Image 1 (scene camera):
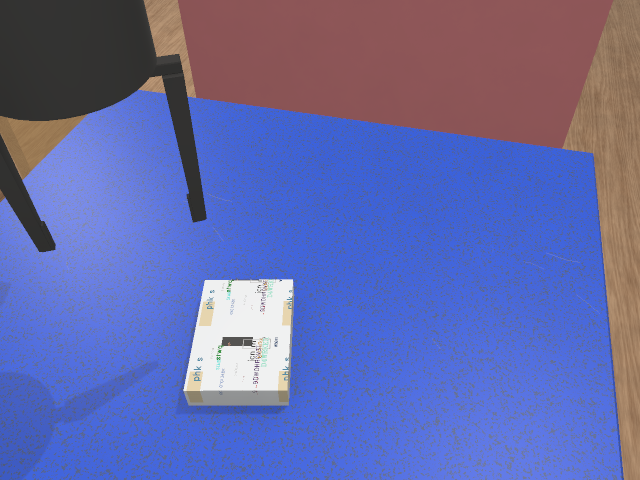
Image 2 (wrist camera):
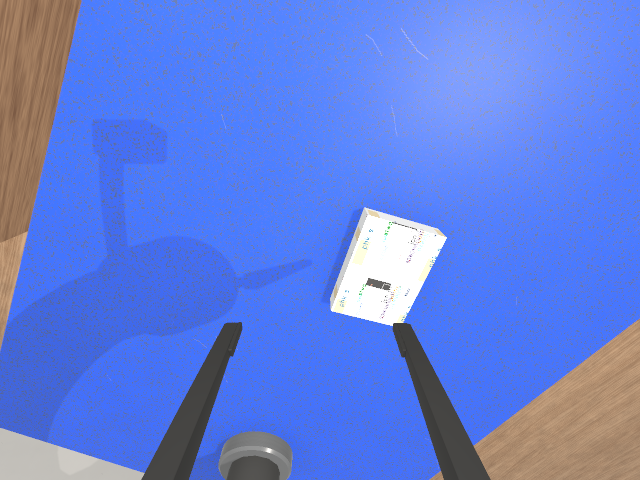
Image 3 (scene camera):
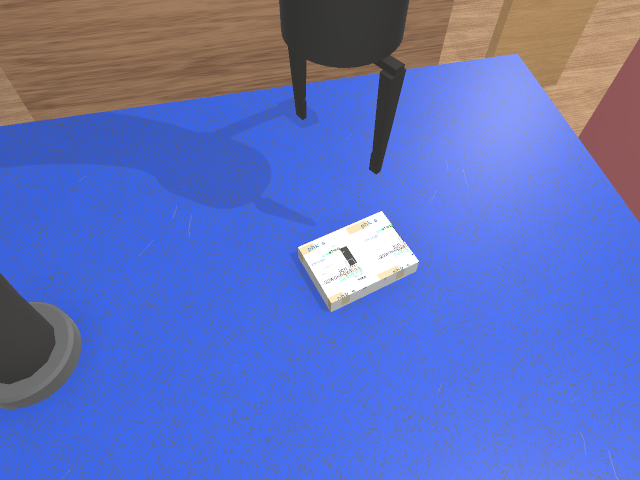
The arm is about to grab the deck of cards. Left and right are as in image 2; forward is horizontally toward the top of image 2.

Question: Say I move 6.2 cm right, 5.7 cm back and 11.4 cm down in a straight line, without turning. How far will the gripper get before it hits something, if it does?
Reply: About 12.4 cm
